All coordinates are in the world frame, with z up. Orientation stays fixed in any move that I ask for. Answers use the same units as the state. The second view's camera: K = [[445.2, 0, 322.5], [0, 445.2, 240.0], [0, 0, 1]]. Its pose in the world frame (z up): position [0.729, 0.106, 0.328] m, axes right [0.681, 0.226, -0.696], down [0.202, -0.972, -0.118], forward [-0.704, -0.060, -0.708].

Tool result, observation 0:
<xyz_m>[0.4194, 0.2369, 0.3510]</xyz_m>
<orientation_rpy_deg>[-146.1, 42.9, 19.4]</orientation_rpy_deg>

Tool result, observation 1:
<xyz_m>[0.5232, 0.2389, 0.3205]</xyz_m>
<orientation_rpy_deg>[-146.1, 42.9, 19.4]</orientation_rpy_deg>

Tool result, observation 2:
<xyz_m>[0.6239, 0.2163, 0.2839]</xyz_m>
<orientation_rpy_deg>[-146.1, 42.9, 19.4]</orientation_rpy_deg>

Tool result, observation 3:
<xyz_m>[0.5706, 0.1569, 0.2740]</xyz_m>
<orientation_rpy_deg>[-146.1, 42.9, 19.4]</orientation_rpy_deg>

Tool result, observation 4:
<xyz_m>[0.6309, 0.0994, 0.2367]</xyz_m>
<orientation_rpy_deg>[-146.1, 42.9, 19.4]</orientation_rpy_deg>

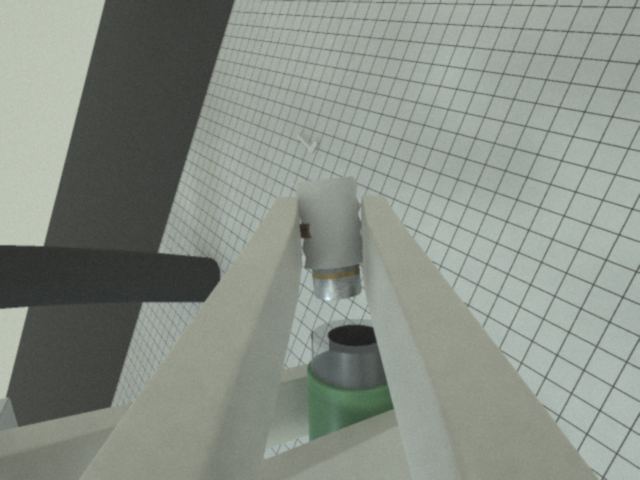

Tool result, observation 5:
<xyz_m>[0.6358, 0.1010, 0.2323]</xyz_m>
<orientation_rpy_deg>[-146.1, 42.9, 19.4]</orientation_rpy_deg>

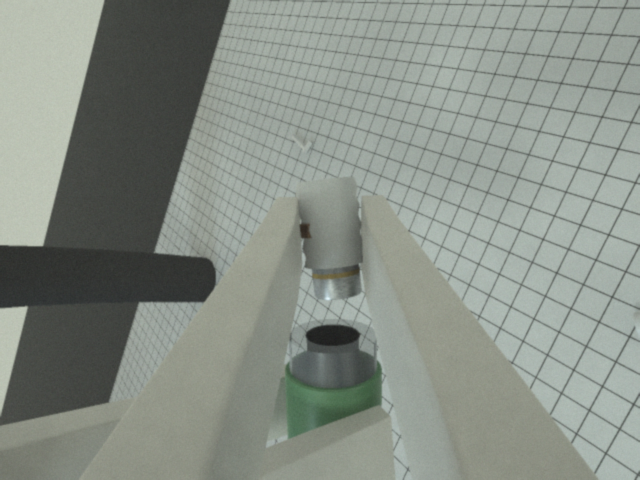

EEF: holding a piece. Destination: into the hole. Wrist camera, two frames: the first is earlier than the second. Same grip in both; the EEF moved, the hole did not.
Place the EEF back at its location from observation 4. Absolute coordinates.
[0.6309, 0.0994, 0.2367]
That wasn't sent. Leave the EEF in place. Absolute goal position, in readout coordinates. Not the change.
[0.6358, 0.1010, 0.2323]
